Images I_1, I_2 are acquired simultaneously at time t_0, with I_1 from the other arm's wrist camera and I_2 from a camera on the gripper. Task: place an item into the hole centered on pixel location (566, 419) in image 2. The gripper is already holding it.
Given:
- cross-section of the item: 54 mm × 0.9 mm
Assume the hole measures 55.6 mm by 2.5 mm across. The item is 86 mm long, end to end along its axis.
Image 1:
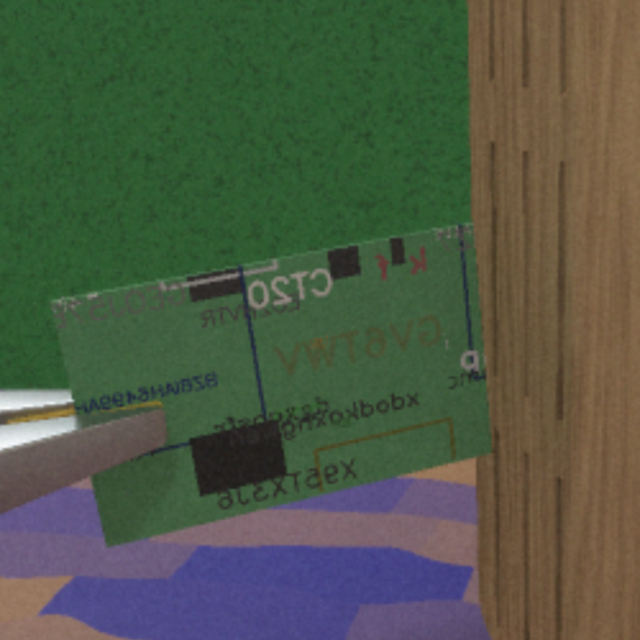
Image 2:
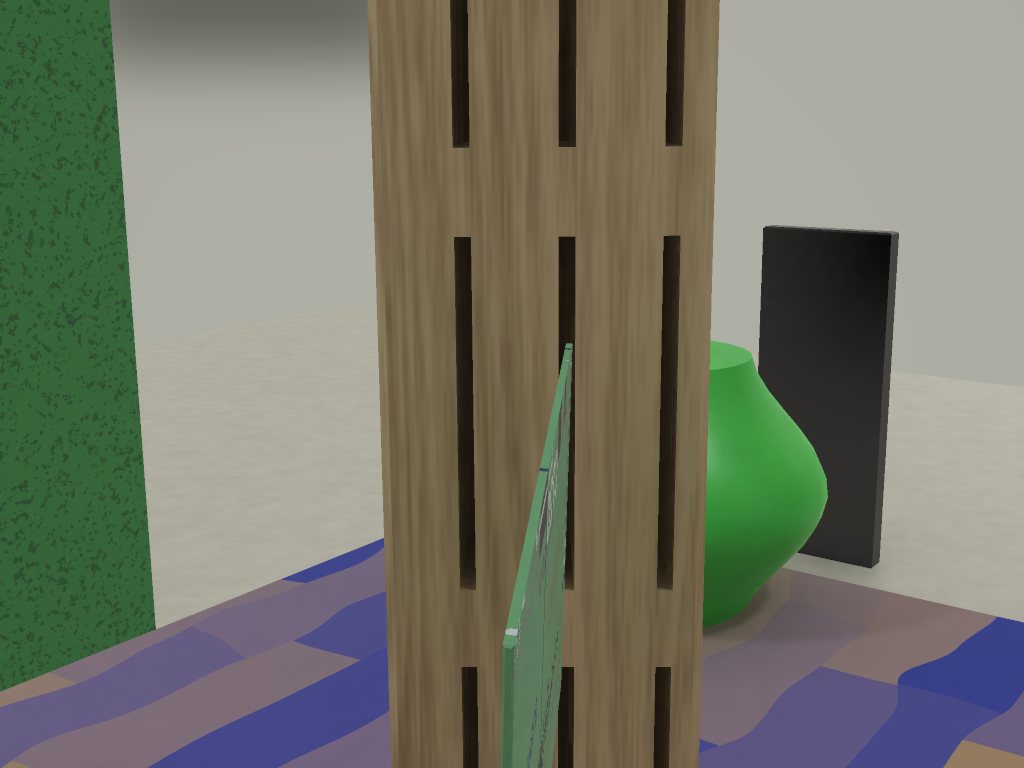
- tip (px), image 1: (482, 341)
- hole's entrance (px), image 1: (525, 279)
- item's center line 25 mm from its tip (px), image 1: (373, 365)
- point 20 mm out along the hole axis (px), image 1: (441, 291)
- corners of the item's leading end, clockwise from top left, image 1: (472, 228), (474, 229), (492, 447), (490, 446)
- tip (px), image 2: (563, 520)
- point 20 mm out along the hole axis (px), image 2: (570, 454)
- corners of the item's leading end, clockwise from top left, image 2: (565, 352), (572, 352), (561, 675), (555, 675)
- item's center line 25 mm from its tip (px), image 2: (552, 598)
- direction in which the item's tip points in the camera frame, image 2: [0.10, -0.29, 0.95]
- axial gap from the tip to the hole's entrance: 10 mm
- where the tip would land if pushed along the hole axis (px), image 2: (562, 499)
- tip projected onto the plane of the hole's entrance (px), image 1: (524, 335)
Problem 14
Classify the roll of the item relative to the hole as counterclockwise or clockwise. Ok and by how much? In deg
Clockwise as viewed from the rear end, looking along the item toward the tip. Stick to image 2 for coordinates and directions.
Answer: 2 degrees clockwise
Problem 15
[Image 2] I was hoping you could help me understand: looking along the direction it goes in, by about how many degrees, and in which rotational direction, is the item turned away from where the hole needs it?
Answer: 2° clockwise
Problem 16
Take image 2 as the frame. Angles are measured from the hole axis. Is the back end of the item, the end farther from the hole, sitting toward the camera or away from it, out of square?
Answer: Away from it
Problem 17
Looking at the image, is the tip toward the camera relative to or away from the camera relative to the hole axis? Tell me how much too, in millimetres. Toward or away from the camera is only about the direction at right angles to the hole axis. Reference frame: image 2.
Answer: 13 mm away
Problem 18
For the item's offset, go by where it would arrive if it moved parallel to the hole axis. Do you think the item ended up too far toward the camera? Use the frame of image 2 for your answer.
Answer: No
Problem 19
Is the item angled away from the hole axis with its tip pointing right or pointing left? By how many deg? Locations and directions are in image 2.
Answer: 5 degrees right
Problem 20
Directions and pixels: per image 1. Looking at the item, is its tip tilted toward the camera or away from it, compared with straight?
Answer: toward
